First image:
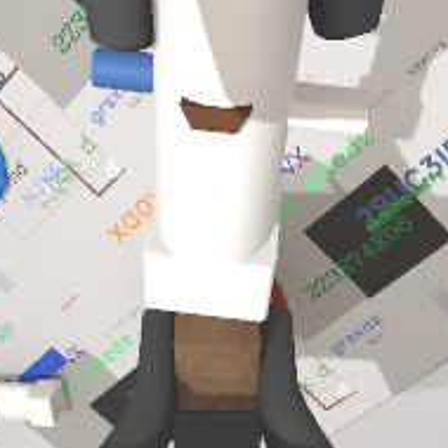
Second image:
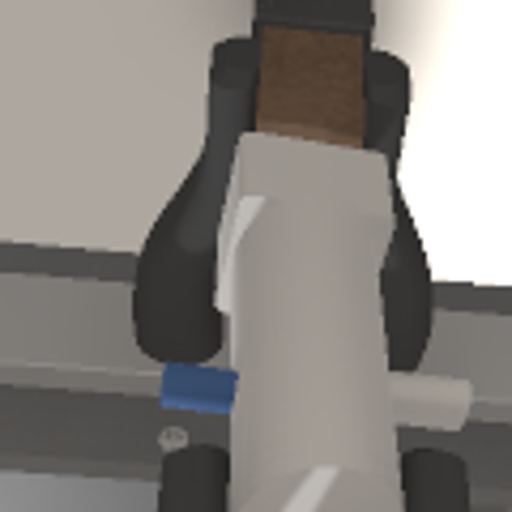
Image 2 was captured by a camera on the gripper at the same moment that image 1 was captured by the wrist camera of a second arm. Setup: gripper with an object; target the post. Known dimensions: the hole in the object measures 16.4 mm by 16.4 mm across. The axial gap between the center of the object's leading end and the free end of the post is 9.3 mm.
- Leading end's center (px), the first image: (212, 269)
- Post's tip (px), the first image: (217, 309)
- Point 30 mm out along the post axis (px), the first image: (217, 192)
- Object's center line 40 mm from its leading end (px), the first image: (225, 71)
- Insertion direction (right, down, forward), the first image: [0.00, 0.64, 0.77]
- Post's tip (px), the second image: (305, 168)
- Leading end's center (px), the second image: (300, 200)
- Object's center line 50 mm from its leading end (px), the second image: (313, 477)
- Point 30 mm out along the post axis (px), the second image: (301, 314)
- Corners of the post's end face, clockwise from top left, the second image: (257, 120), (364, 131), (351, 213), (249, 204)
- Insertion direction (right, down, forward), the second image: [-0.01, -0.74, 0.67]
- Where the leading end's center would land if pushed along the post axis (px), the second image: (301, 158)
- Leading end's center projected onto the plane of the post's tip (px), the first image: (212, 301)
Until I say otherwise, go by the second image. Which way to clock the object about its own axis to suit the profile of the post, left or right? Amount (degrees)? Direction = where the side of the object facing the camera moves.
Left, 6.6°
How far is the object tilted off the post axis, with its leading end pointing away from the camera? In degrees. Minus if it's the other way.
1.6
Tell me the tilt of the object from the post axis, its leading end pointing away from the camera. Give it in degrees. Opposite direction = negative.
1.6
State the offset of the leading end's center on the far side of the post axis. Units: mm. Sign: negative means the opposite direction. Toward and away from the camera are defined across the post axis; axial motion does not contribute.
-1.8
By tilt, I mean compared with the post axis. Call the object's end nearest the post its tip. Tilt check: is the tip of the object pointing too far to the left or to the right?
left
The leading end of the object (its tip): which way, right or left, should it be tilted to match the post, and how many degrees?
Right, 2.8°
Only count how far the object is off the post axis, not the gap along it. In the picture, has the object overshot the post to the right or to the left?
It has overshot to the left.
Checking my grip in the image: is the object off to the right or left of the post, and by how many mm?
Left, 0.7 mm
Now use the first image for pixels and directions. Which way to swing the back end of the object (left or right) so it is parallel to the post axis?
Left
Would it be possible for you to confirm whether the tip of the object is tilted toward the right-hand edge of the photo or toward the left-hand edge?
It is tilted toward the left-hand edge.
